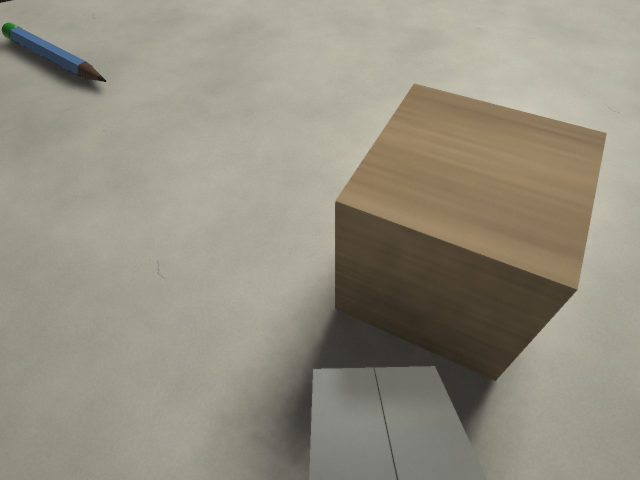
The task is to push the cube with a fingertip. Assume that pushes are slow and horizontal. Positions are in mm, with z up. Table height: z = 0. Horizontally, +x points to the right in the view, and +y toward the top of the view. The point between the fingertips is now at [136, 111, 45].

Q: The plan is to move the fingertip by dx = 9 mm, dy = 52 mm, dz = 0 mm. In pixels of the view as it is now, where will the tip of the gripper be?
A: [390, 227]

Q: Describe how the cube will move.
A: It slides, and turns clockwise by about 15° (seen from above).
